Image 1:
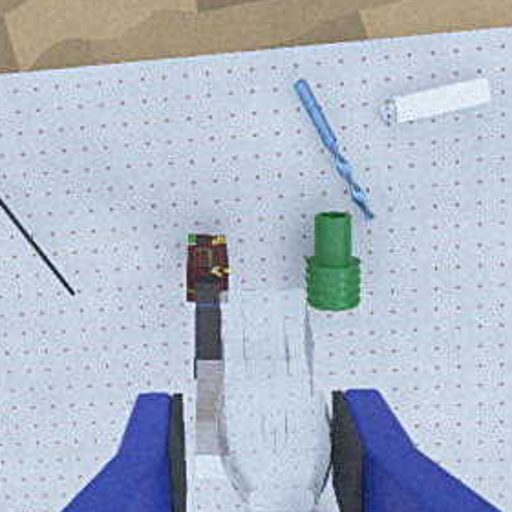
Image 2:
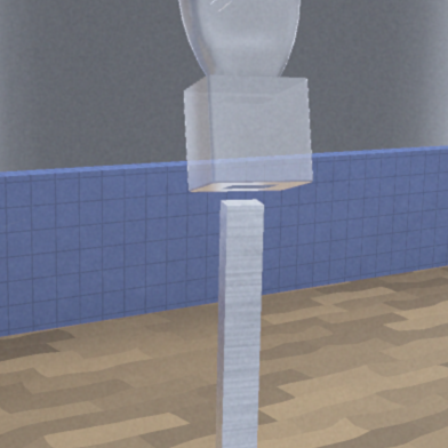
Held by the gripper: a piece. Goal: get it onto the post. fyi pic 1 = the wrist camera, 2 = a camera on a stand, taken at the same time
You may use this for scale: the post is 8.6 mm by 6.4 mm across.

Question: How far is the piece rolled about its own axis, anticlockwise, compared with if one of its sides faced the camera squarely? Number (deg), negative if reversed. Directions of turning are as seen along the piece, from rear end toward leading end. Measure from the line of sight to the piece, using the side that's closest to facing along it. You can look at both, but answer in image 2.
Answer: 18.8

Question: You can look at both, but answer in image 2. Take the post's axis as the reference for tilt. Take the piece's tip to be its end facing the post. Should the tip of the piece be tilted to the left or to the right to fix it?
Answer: The tip should be tilted to the left.

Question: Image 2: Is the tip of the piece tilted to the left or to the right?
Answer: The tip is tilted to the right.

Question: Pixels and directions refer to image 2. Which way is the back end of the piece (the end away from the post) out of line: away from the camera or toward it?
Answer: Away from the camera

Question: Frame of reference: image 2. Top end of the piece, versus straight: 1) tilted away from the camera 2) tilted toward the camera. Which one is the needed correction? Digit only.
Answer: 2

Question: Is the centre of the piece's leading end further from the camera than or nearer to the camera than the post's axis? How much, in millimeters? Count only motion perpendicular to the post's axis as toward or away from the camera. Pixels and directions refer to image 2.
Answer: 46 mm nearer

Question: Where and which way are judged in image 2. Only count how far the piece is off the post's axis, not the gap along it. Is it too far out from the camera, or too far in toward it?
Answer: Too far in toward the camera, 46 mm.

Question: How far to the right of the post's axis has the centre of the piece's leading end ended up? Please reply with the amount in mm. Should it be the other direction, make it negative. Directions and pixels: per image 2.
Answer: 2

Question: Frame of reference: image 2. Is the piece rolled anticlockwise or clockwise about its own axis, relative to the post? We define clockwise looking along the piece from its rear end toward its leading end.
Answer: Anticlockwise

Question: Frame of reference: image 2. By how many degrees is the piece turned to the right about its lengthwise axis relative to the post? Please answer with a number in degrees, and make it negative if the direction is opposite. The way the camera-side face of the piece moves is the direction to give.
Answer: 3.5
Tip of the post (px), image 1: [211, 467]
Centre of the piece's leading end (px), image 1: [262, 319]
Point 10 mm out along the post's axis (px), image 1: [212, 486]
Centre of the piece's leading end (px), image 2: [250, 186]
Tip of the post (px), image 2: [242, 202]
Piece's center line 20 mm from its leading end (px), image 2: [244, 81]
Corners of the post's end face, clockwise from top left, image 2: [220, 200], [256, 199], [263, 204], [227, 205]
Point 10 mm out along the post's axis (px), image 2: [243, 159]
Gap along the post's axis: 12 mm
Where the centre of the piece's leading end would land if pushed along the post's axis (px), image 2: [248, 248]
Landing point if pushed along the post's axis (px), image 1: [259, 303]
